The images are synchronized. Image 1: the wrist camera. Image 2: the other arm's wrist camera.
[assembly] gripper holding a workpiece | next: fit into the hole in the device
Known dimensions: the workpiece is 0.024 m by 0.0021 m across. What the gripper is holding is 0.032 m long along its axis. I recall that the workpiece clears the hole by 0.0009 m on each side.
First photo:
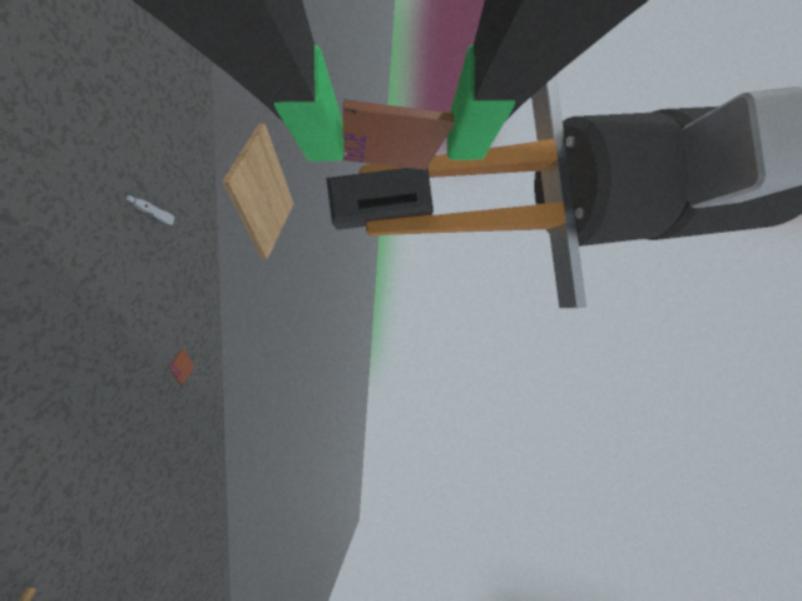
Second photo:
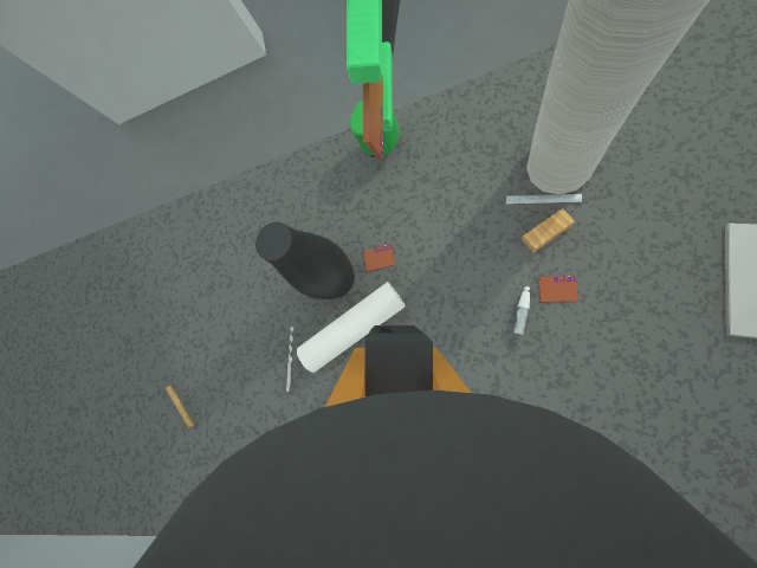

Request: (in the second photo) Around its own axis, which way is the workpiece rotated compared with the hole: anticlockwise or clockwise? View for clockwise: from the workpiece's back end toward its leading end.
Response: clockwise
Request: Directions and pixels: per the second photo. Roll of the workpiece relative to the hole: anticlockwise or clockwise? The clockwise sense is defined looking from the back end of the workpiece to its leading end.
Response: clockwise
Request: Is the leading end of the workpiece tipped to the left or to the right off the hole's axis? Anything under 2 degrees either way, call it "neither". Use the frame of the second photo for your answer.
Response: neither
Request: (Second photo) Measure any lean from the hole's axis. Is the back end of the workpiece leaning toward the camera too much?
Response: Yes
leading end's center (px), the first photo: (385, 161)
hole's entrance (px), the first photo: (387, 200)
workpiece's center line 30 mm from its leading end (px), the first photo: (398, 115)
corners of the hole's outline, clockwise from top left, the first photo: (357, 200), (416, 192), (417, 201), (358, 209)
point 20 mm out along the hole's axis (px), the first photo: (386, 188)
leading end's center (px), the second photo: (374, 151)
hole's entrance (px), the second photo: (385, 329)
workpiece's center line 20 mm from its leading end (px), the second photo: (373, 94)
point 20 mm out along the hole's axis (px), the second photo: (385, 273)
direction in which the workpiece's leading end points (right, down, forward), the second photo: [0.01, 1.00, 0.08]
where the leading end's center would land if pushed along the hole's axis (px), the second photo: (374, 329)
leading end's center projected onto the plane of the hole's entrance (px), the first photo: (389, 210)
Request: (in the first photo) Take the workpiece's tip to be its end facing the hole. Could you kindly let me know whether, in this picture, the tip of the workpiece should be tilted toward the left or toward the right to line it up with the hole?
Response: The tip should be tilted toward the right.
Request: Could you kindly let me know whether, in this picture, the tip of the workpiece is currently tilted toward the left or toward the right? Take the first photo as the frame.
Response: The tip is tilted toward the left.
